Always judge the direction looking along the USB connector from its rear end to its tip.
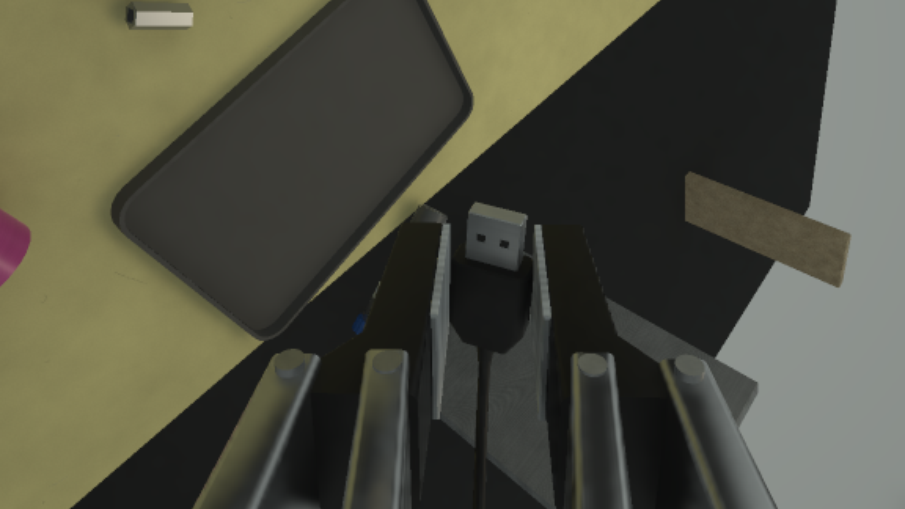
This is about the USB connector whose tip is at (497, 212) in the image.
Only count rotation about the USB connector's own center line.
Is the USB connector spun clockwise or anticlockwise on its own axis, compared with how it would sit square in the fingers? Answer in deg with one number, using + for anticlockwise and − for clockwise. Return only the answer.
+18
